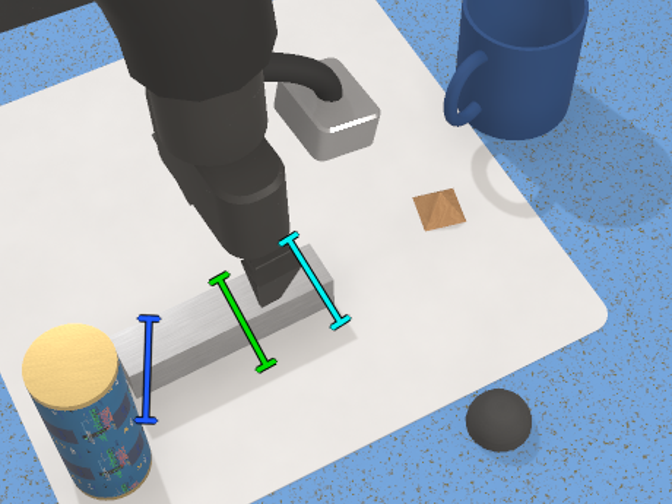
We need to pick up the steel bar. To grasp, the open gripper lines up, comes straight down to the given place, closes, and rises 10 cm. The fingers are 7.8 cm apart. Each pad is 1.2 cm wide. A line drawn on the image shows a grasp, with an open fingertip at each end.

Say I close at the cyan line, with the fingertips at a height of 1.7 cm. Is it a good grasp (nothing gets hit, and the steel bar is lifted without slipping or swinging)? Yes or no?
No
